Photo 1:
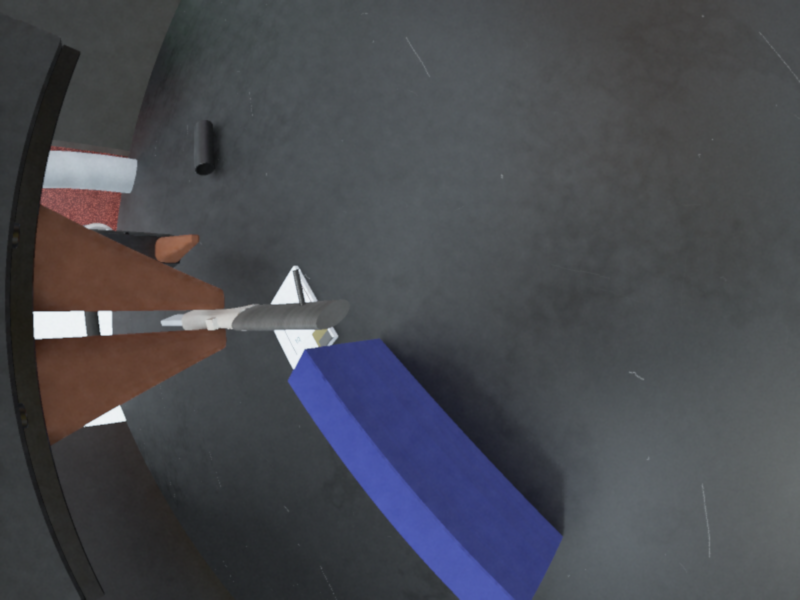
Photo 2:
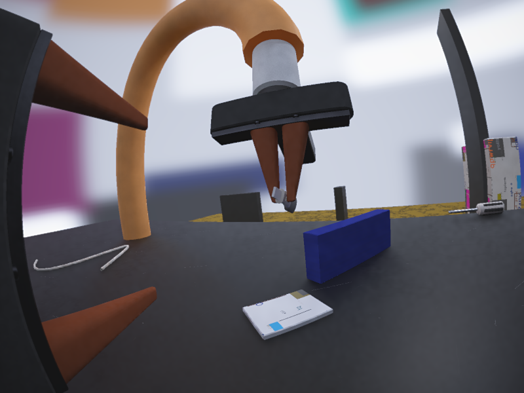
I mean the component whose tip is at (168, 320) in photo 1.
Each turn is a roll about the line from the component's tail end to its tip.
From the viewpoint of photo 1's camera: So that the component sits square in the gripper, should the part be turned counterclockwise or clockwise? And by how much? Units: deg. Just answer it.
17 degrees clockwise
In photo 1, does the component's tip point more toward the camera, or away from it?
Away
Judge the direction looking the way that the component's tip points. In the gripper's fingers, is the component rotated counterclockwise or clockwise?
Counterclockwise
